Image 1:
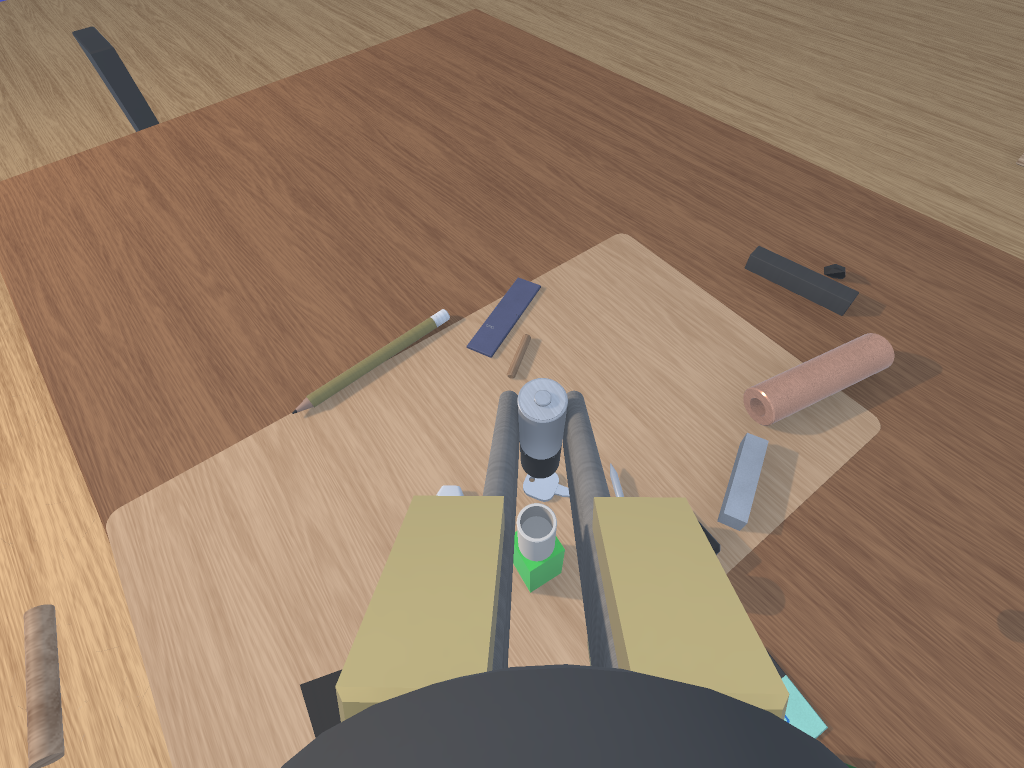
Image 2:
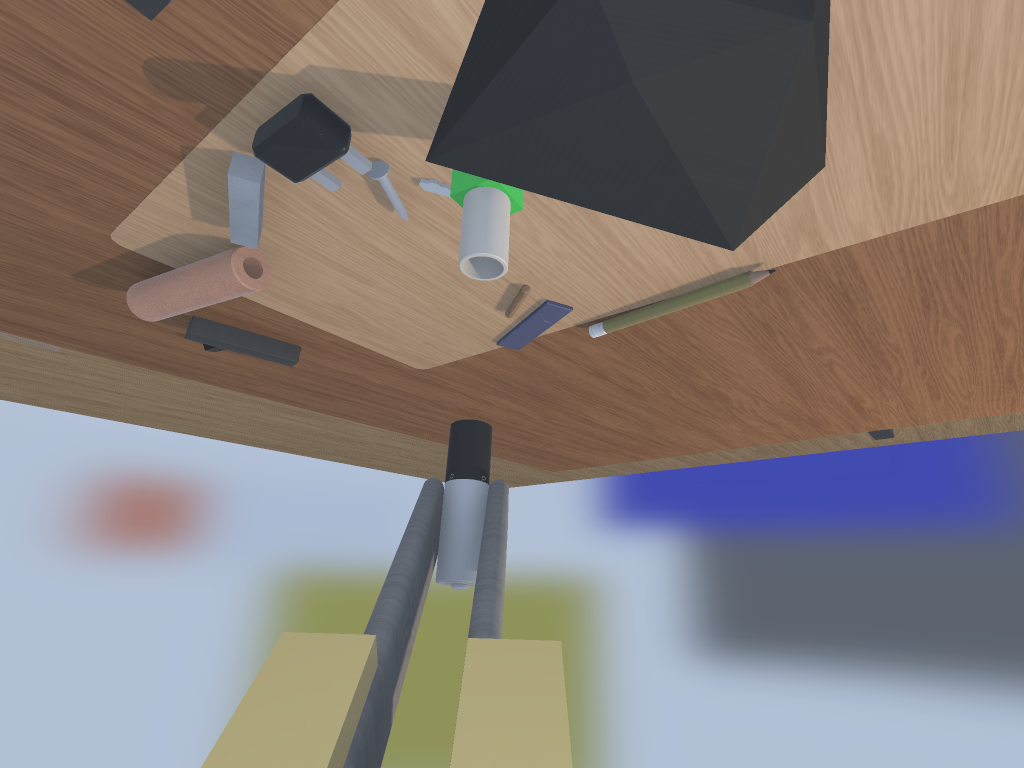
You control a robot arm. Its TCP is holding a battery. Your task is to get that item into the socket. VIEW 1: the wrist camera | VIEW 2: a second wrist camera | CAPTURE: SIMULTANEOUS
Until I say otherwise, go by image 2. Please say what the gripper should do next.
Swing the battery's back end 6° further from the camera, pivoting on its tip. Shift the battery 1 mm to the right and 1 mm nearer to the camera. Then slide it straight in.
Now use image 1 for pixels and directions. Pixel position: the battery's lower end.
[540, 460]
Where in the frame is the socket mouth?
[536, 521]
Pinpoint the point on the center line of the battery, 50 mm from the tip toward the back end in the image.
[542, 399]
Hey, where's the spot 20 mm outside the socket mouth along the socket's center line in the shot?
[537, 505]
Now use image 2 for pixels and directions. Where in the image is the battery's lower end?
[471, 426]
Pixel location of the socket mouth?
[483, 268]
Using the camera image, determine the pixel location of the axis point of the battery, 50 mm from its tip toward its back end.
[459, 584]
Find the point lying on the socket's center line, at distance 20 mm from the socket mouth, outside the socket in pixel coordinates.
[480, 315]
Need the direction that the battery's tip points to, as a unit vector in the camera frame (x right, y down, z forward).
[0.03, -0.89, 0.45]
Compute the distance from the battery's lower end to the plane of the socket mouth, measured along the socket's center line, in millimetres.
62 mm
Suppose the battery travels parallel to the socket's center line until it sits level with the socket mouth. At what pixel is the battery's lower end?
[481, 269]
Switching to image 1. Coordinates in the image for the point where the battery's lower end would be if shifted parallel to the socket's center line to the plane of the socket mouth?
[538, 519]
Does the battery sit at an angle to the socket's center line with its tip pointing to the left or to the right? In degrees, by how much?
0°
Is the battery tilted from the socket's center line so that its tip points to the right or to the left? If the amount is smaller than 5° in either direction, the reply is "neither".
neither
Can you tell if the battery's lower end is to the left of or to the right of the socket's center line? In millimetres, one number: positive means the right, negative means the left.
1
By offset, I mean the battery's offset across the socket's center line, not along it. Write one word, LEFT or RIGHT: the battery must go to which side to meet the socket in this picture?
LEFT
